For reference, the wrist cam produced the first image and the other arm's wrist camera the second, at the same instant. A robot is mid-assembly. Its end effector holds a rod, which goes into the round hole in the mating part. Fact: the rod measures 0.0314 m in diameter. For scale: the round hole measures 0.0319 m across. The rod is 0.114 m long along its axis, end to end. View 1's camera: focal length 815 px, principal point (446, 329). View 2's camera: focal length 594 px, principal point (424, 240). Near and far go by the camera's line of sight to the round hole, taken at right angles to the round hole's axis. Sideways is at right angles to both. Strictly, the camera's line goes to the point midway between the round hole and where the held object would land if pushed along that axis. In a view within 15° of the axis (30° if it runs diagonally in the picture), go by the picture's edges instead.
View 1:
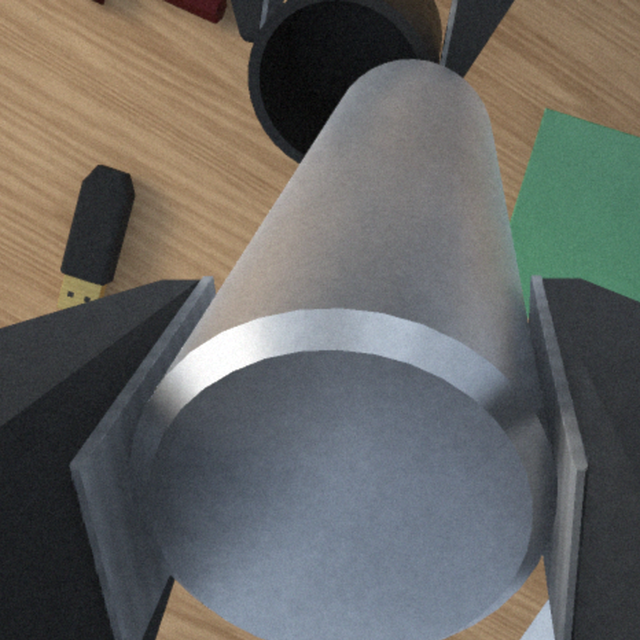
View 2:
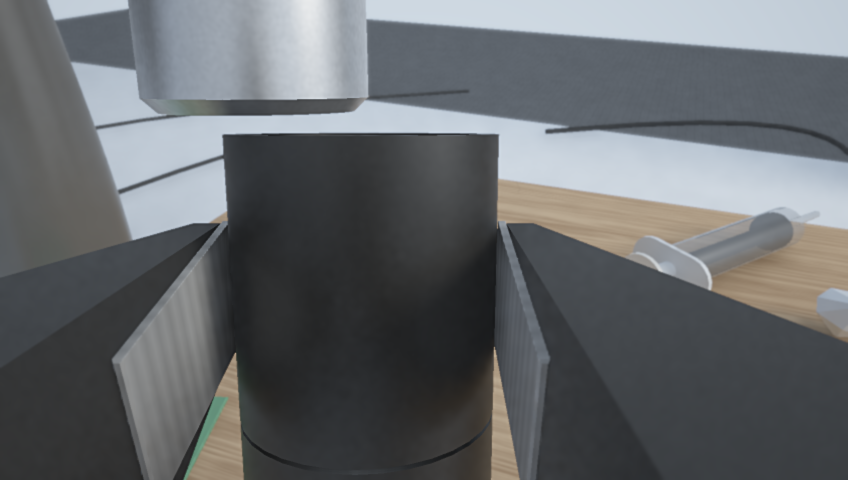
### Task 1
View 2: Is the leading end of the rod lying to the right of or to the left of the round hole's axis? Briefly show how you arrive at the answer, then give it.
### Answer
Tip at (260, 111), round hole at (363, 133)
Gap along the axis ≈ 3.1 mm
Pushed straight in, it lands at (261, 133)
Its miss has a component of 102.6 px left
Scale that way ≈ 7.25 px/mm
Offset = 102.6 / 7.25 = 14.2 mm
=> Left
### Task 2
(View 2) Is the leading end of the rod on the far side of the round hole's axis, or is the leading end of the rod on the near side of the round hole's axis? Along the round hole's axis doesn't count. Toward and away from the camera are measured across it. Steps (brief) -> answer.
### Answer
View 2: tip at (260, 111), round hole at (363, 133)
View 1: tip at (412, 140), round hole at (341, 87)
Let g be the gap along the axis, d the offset away from view 2's camera, and s the offset to the right in view 2
s ≈ -14.2 mm
In view 2 it looks 3.2 mm out along the axis: 1.0 g + 0.01 d = 3.2
In view 1 it looks 1.6 mm out along the axis: 0.27 g + 0.83 d + 0.49 s = 1.6
Solving: g = 3.1 mm, d = 9.3 mm
=> Far side
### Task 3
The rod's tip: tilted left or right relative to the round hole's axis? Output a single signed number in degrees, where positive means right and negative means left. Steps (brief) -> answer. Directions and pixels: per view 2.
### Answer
Tip at (260, 111)
10 mm back along its center line: (255, 38)
If it were straight, that would be at (256, 39)
The difference has a component of 1.0 px left
At about 7.34 px/mm, that's 1.0 / 7.34 = 0.1 mm
Its rear end leans asin(0.1 / 10) = 1° that way, so its tip points right
=> 1
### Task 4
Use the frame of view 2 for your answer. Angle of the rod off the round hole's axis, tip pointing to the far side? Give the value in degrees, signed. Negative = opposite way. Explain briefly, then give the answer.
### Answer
Tip at (260, 111)
10 mm back along its center line: (255, 38)
If it were straight, that would be at (256, 39)
The difference has a component of 0.8 px to the near side
At about 1.19 px/mm, that's 0.8 / 1.19 = 0.7 mm
Its rear end leans asin(0.7 / 10) = 4° that way, so its tip points to the far side
=> 4
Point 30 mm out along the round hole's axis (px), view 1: (316, 132)
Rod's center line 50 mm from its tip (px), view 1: (396, 224)
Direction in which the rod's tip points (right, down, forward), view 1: [0.01, -0.44, 0.90]
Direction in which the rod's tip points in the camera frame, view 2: [0.00, 0.97, 0.25]
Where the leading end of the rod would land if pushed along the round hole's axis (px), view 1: (413, 136)
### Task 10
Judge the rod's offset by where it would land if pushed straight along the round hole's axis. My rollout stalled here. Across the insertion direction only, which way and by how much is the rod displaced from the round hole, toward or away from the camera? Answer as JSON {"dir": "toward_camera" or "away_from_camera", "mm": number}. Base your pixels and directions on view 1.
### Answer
{"dir": "away_from_camera", "mm": 3.7}
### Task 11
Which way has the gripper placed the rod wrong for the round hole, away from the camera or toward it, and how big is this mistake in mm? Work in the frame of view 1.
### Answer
Away from the camera, 3.7 mm.
